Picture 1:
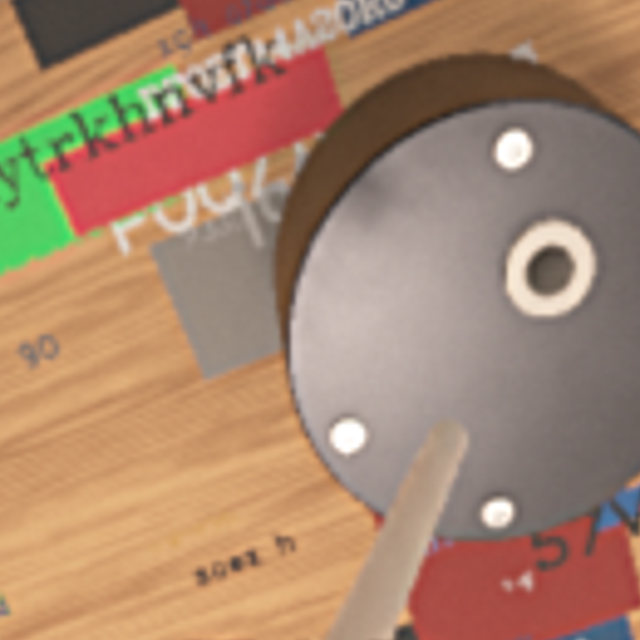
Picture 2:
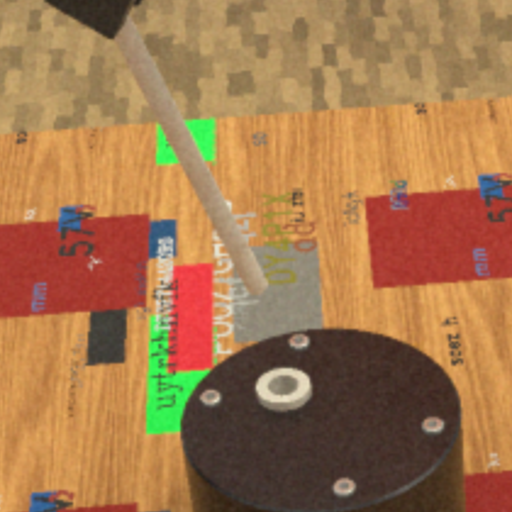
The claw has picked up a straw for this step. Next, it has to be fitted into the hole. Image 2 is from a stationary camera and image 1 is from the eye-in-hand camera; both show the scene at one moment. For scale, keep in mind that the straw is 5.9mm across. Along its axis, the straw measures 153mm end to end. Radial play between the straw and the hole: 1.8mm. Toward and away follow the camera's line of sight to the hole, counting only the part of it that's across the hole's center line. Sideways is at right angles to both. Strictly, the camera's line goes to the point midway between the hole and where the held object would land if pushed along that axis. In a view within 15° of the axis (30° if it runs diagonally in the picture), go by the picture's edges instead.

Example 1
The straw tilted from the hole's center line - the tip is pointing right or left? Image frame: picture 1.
right

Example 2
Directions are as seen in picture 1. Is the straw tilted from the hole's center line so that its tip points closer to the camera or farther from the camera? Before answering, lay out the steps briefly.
Tip at [447, 439]
50 mm back along its center line: [406, 531]
If it were straight, that would be at [508, 598]
The difference has a component of 100.6 px closer to the camera
At about 7.38 px/mm, that's 100.6 / 7.38 = 13.6 mm
Its tail end leans asin(13.6 / 50) = 16° that way, so its tip points farther from the camera
Answer: farther

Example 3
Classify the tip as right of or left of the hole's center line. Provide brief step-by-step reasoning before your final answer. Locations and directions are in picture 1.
Tip at [447, 439], hole at [549, 271]
Gap along the axis ≈ 58.1 mm
Pushed straight in, it lands at [400, 317]
Its miss has a component of 153.4 px left
Scale that way ≈ 5.74 px/mm
Offset = 153.4 / 5.74 = 26.7 mm
Answer: left

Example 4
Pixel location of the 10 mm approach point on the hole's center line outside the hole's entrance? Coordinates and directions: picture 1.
[561, 287]

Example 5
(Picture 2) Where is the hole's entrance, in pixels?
[283, 385]

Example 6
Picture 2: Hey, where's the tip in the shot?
[257, 286]

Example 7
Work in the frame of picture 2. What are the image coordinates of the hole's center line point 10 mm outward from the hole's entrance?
[280, 359]

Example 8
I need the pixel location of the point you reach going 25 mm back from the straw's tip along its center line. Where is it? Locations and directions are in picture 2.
[225, 225]

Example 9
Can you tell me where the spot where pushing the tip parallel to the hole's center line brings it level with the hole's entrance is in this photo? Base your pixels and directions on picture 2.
[277, 448]

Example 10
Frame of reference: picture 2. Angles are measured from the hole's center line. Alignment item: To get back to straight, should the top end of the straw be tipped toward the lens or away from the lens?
The top end should be tipped 10° away from the lens.

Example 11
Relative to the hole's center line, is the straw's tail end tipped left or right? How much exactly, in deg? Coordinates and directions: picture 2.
14° left
